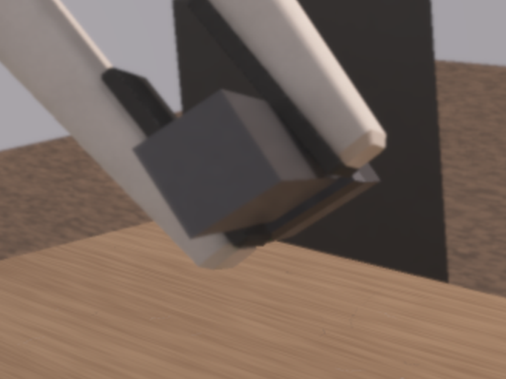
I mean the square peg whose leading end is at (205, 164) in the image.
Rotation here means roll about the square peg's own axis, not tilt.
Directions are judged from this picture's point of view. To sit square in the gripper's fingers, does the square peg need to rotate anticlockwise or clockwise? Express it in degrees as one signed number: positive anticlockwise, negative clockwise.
+6

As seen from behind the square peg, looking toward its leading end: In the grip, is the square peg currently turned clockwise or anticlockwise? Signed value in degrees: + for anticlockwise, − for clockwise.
+6

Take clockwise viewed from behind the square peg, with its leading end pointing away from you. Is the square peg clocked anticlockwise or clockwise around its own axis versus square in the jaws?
anticlockwise

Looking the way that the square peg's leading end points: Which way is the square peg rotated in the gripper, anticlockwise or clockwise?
anticlockwise
